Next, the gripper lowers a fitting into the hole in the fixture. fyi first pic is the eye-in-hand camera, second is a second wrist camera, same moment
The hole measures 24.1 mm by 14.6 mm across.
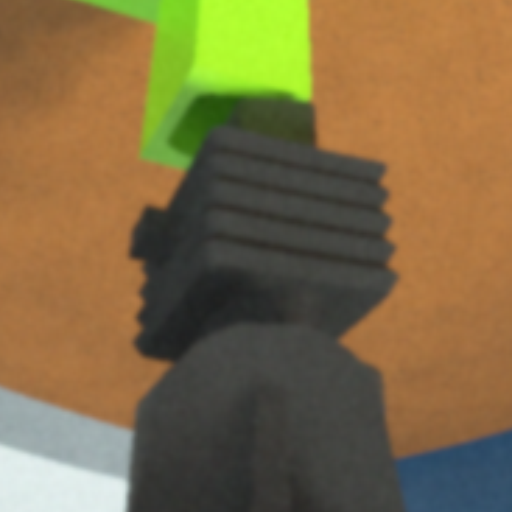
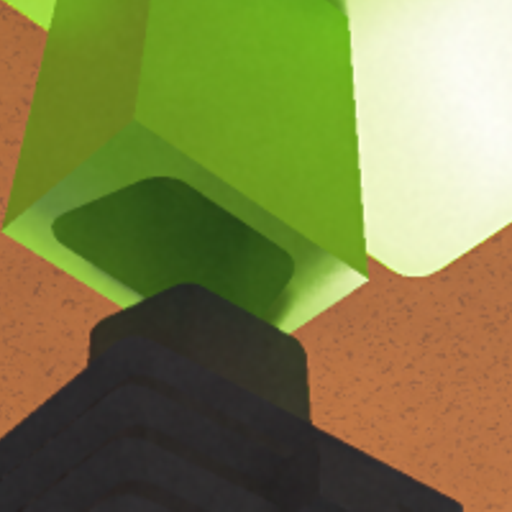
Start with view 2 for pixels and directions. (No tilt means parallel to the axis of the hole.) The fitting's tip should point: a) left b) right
b

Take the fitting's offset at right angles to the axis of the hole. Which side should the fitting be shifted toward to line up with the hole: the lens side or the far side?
the lens side

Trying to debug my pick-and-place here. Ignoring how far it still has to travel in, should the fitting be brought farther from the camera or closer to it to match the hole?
Closer

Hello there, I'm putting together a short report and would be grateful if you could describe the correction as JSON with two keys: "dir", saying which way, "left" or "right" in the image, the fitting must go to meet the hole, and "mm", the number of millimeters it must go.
{"dir": "left", "mm": 3.0}

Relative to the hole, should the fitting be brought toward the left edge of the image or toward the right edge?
It should be brought toward the left edge.

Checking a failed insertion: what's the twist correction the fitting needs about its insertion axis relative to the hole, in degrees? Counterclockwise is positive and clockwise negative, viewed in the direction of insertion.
-2°
